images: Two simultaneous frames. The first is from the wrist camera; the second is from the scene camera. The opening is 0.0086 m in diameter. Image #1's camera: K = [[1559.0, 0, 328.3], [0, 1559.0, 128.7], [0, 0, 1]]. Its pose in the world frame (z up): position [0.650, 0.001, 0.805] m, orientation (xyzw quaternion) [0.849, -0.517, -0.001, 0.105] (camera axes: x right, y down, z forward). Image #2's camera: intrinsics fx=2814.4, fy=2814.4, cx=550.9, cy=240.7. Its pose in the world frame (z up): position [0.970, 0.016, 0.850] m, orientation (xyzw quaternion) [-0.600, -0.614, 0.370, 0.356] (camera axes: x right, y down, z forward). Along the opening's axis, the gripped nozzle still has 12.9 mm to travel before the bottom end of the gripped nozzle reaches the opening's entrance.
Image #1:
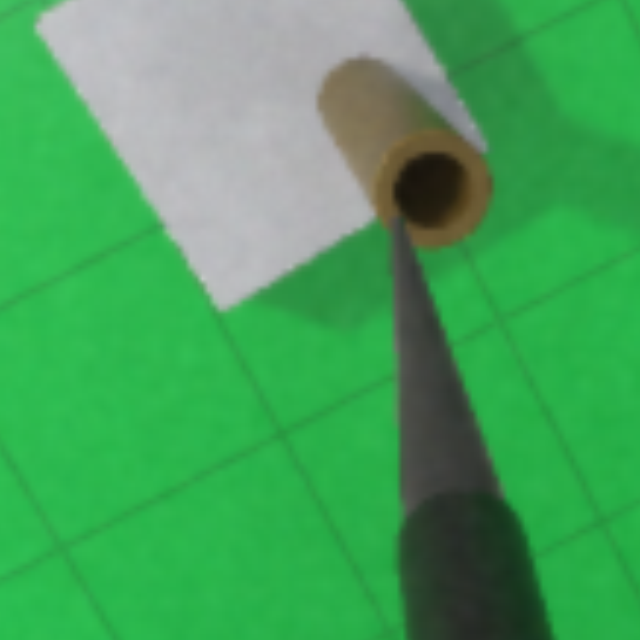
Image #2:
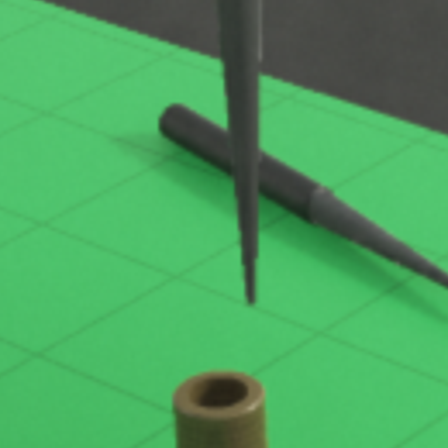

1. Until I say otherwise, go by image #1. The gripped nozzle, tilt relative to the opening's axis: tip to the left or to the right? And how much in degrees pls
Right, 4.2 degrees
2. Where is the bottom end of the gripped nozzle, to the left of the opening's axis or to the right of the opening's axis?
Left
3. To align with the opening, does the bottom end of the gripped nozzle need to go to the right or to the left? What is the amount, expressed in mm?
Right, 6 mm
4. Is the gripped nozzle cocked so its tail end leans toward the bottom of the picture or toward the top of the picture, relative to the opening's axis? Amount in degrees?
Down, 8.4 degrees
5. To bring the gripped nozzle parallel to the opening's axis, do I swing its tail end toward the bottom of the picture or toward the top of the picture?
Up
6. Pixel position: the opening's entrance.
x=433, y=190
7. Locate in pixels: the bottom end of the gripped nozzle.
x=397, y=222
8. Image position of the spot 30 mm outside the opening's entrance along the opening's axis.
x=491, y=264
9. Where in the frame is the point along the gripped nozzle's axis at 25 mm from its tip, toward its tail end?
x=419, y=335
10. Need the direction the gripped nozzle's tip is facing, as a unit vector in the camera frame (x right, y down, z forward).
[-0.03, -0.32, 0.95]
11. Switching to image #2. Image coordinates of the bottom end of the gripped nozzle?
x=251, y=302
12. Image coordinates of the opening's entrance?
x=218, y=392
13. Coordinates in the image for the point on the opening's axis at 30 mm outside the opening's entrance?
x=204, y=204
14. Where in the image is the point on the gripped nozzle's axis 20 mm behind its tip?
x=245, y=166
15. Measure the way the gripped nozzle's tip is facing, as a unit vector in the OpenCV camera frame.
[0.01, 0.95, 0.32]
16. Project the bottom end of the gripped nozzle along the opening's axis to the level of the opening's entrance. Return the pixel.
x=256, y=382
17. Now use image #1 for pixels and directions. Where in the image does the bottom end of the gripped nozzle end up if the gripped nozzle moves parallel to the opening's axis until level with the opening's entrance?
x=379, y=193
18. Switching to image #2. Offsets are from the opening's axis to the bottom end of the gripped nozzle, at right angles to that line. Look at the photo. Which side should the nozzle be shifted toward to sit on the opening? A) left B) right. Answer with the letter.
A
